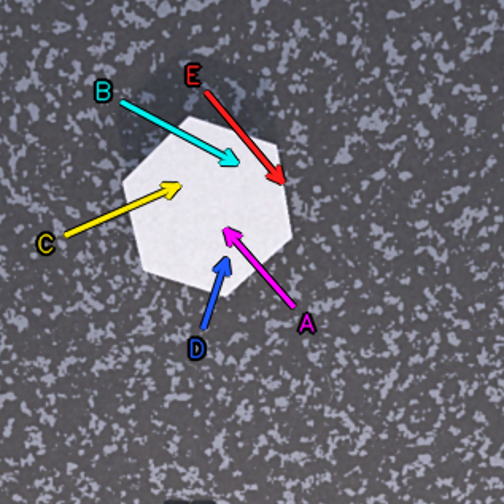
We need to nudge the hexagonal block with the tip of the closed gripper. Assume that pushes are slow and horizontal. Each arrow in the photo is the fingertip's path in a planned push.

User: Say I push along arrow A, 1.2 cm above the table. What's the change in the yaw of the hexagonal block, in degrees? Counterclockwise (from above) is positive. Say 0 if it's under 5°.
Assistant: 0
